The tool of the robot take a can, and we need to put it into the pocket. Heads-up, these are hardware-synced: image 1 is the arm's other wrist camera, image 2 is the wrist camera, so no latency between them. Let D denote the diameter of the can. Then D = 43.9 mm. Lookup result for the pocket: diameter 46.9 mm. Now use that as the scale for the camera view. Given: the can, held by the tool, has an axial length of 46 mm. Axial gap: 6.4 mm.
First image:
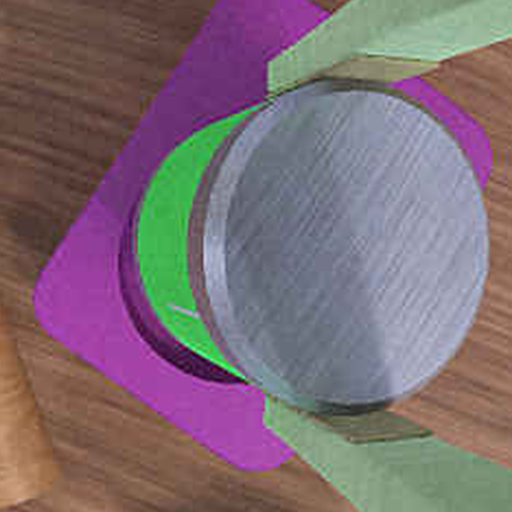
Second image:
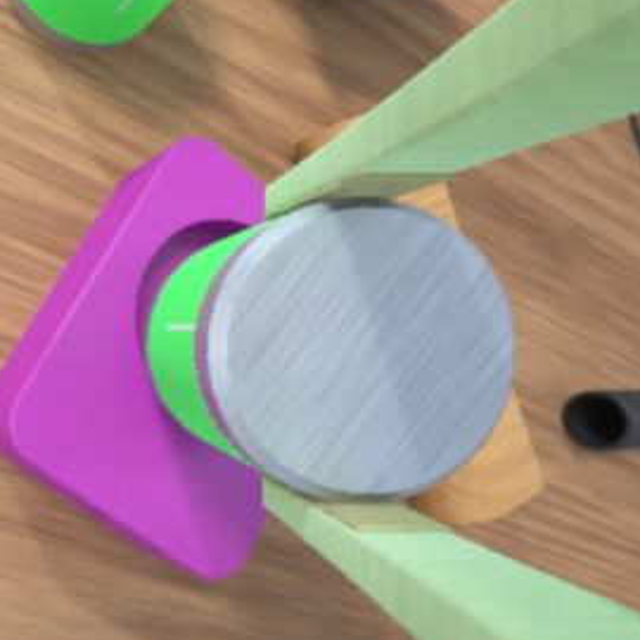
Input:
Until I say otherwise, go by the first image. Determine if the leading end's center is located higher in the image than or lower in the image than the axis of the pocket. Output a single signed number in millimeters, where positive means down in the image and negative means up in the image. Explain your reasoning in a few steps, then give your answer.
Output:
Leading end at [245, 241], pocket at [237, 265]
Gap along the axis ≈ 6.4 mm
Pushed straight in, it lands at [244, 238]
Its miss has a component of 27.6 px up in the image
Scale that way ≈ 5.24 px/mm
Offset = 27.6 / 5.24 = 5.3 mm
Answer: -5.3
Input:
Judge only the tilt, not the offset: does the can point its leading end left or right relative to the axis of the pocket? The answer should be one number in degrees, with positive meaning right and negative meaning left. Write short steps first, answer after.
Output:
Leading end at [245, 241]
30 mm back along its center line: [315, 245]
If it were straight, that would be at [254, 263]
The difference has a component of 61.2 px right
At about 6.72 px/mm, that's 61.2 / 6.72 = 9.1 mm
Its back end leans asin(9.1 / 30) = 18° that way, so its leading end points left
Answer: -18
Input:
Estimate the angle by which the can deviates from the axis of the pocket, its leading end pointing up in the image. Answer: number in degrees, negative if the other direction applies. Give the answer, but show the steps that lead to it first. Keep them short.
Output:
Leading end at [245, 241]
30 mm back along its center line: [315, 245]
If it were straight, that would be at [254, 263]
The difference has a component of 18.1 px up in the image
At about 6.91 px/mm, that's 18.1 / 6.91 = 2.6 mm
Its back end leans asin(2.6 / 30) = 5° that way, so its leading end points down in the image
Answer: -5
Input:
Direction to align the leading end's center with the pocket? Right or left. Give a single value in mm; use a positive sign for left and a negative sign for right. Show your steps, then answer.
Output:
Leading end at [245, 241], pocket at [237, 265]
Gap along the axis ≈ 6.4 mm
Pushed straight in, it lands at [244, 238]
Its miss has a component of 5.4 px right
Scale that way ≈ 5.16 px/mm
Offset = 5.4 / 5.16 = 1.0 mm
Answer: 1.0
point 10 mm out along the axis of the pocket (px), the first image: [239, 273]
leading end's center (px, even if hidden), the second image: [244, 344]
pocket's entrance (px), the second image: [228, 322]
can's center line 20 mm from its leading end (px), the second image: [287, 346]
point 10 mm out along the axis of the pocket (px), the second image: [259, 317]
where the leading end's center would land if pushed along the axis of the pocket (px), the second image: [225, 345]
